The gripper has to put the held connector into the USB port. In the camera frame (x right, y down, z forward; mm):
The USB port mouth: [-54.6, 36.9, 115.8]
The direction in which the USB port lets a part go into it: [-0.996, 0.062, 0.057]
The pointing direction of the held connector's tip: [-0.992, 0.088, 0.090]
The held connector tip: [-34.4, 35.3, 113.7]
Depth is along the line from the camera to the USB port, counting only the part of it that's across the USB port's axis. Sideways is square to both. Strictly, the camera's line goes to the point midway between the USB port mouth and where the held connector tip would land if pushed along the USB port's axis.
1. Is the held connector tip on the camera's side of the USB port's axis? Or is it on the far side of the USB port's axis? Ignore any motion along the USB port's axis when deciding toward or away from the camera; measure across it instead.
camera's side
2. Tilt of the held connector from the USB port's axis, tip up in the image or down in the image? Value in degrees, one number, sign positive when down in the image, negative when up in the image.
0.9
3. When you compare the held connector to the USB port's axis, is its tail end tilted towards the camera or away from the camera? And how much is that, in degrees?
2.2° towards
